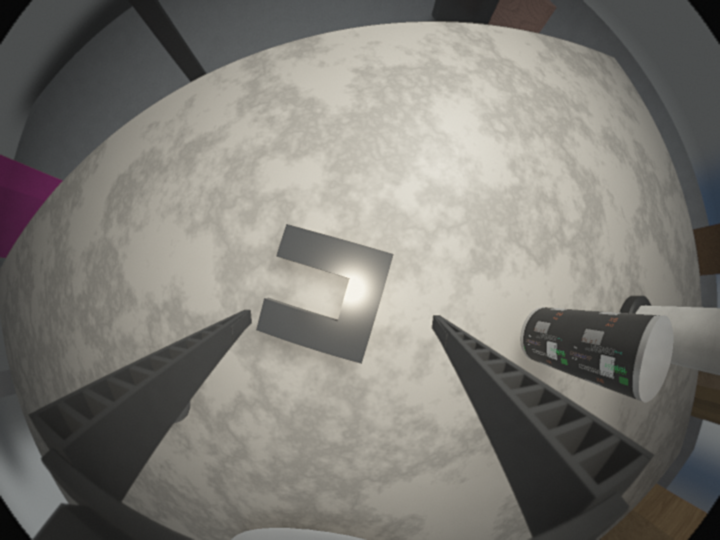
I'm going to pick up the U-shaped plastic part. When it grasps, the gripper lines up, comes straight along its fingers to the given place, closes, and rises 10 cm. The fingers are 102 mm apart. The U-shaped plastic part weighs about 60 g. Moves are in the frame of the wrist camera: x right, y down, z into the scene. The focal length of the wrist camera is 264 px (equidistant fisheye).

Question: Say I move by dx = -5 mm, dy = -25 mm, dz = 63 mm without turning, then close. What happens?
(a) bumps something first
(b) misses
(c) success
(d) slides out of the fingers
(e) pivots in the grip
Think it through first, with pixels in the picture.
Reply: Open fingertips: (275, 271) and (404, 274)
Their height above the table: 8 mm
Way in: clear.
The fingers overlap it by 5 mm from their tips.
Width at the pads: 31 mm
Once gripped, the pads press on it about 15° from head-on.
Weight: about 60 g
Center of mass: (329, 295)
The pads can hold that.
Answer: c
